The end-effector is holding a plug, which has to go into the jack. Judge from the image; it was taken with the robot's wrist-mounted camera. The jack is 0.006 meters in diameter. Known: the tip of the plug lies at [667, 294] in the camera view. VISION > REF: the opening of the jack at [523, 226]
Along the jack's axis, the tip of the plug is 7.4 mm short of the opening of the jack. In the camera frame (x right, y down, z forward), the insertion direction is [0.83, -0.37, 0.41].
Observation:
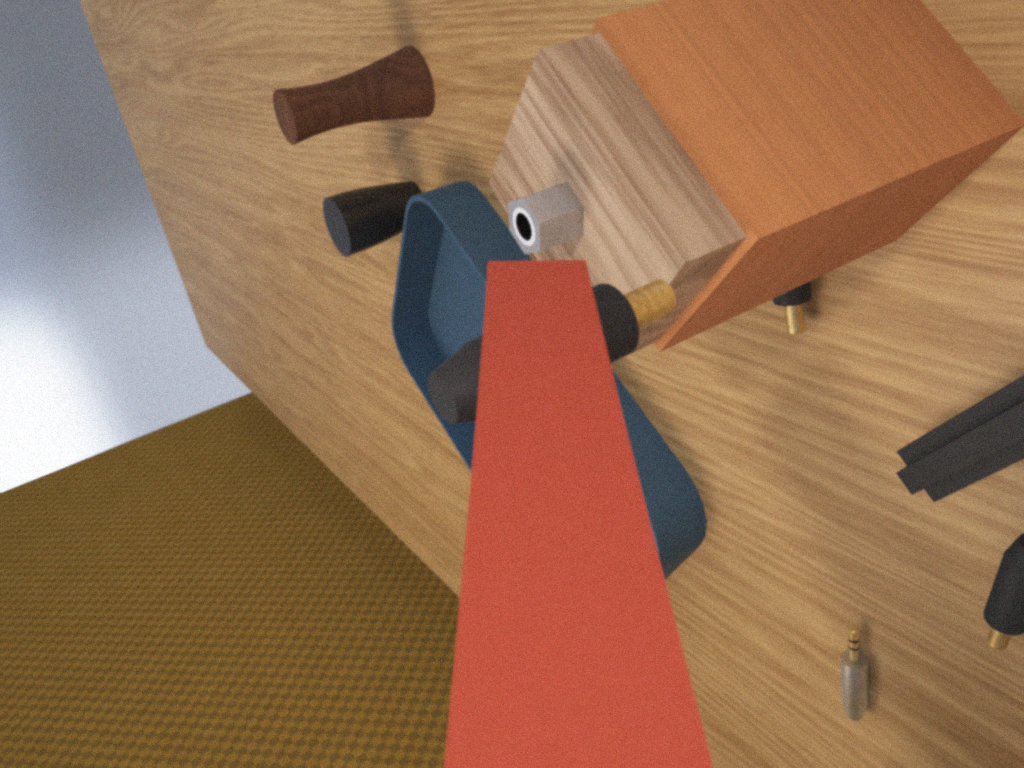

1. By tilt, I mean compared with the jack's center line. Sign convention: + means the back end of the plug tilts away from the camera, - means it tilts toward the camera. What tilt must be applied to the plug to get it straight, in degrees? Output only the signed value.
+2.1

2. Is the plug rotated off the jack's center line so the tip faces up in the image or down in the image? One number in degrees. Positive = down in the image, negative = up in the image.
-0.8

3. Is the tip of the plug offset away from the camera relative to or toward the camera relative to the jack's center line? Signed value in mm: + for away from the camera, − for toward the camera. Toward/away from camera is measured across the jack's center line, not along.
-48.0

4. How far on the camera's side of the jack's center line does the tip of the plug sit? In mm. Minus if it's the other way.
48.0

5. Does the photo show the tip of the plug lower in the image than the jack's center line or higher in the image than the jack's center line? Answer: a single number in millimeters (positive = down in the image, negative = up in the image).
20.2

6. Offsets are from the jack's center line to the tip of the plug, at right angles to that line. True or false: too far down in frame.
True
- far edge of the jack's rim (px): [517, 229]
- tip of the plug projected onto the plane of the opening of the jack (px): [702, 278]
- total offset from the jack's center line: 52.1 mm
